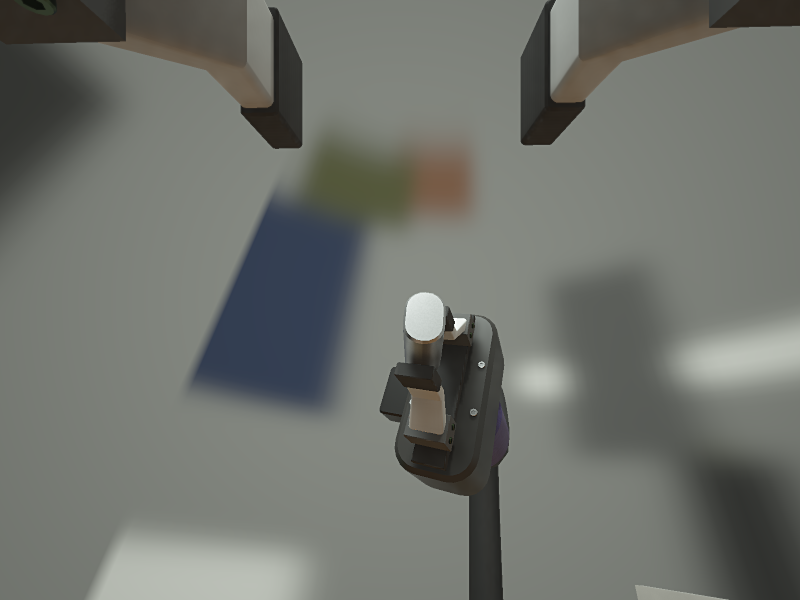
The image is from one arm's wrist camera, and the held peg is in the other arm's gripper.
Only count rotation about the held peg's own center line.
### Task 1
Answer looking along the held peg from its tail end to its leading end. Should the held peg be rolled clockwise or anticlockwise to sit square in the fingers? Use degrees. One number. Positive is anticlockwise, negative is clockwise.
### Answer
10
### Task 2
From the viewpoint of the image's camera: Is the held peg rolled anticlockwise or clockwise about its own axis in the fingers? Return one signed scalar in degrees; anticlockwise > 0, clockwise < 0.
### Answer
10
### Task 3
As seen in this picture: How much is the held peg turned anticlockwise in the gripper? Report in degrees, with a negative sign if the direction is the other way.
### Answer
10
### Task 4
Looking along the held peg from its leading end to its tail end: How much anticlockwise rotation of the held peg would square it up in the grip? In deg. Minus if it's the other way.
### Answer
-10
